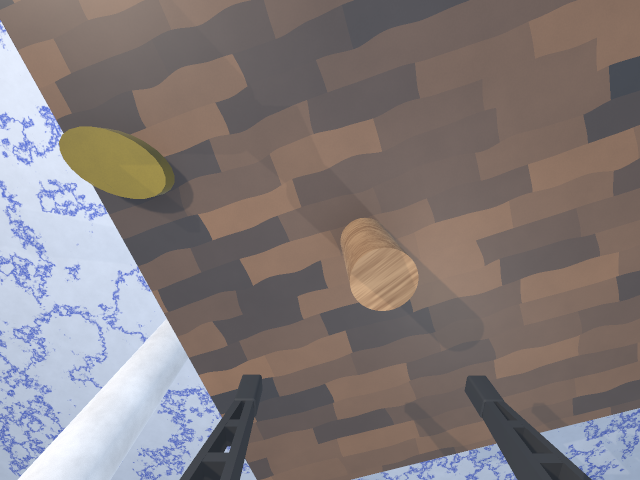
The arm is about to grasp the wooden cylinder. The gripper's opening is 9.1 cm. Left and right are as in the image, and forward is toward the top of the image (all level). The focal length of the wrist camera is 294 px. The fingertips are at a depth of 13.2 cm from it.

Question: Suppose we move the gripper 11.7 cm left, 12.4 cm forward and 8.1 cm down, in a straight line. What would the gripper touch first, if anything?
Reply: The wooden cylinder
